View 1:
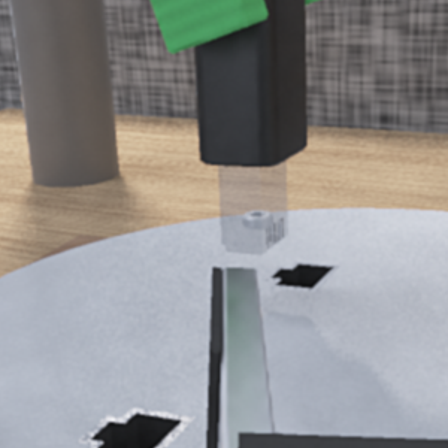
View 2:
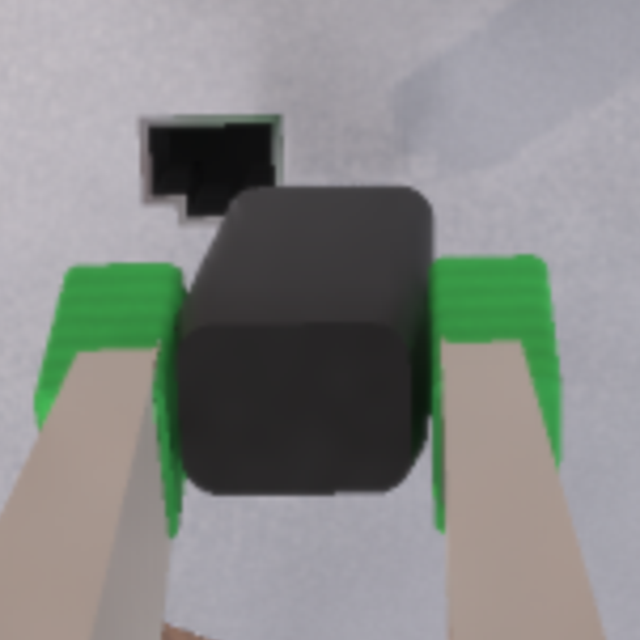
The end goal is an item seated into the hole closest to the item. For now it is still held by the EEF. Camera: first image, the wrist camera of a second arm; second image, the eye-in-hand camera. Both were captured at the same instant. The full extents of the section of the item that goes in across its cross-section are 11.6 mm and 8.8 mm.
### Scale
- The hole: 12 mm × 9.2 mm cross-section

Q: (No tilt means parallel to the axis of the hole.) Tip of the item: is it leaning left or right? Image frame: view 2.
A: Right.

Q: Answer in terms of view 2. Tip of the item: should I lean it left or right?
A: Left.

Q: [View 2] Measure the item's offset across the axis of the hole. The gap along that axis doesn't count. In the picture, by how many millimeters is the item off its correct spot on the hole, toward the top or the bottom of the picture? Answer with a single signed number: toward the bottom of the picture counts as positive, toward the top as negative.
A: +3 mm

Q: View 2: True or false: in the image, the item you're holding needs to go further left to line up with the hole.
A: True

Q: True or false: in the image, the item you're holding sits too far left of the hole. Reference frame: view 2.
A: False
